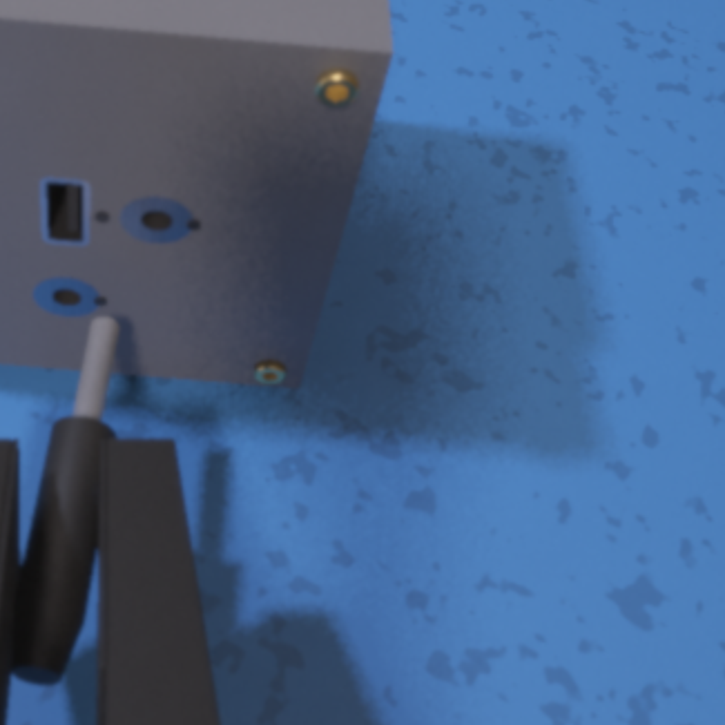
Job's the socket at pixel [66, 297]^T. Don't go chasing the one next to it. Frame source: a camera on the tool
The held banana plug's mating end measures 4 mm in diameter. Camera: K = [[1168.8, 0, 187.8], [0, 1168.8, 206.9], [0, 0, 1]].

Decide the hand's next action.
Swing the held banana plug's rear end 4° to the right, pivoting on its tip. Move the held banana plug 6.1 mm to the left and 5.2 mm further from the camera. Then guide it straight in.
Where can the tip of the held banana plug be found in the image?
[105, 322]
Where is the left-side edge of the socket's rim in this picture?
[52, 295]
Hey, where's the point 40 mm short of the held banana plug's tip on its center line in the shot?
[52, 594]
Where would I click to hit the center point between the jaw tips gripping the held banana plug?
[59, 512]
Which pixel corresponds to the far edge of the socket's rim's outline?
[65, 305]
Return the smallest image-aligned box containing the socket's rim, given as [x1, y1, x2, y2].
[52, 288, 81, 305]
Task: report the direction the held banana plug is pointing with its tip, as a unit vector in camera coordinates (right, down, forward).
[0.11, -0.74, 0.66]
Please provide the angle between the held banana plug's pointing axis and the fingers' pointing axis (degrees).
27°
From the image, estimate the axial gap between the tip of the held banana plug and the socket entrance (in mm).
7.0 mm
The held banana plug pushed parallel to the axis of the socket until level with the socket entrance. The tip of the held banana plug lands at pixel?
[110, 282]
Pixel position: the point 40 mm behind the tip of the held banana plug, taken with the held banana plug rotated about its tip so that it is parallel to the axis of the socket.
[73, 600]
